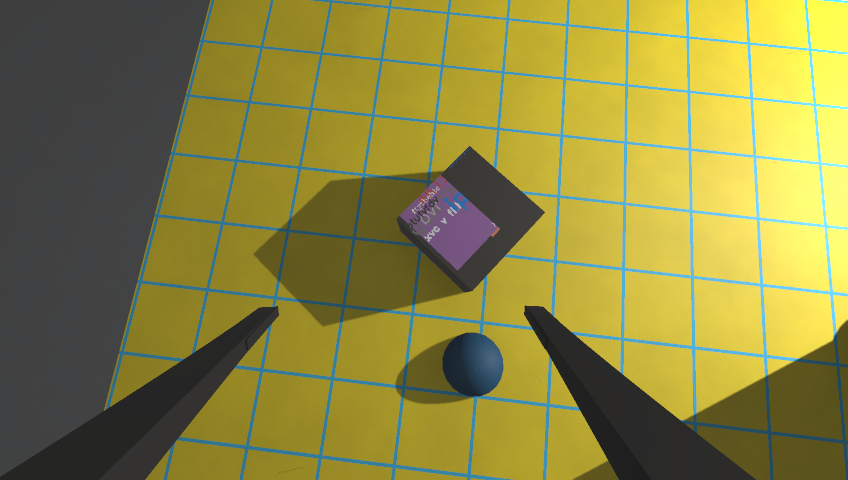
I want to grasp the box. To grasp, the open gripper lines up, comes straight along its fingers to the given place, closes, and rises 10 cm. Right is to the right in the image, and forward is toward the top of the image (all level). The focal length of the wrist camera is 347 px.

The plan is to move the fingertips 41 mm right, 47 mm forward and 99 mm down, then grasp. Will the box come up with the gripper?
No
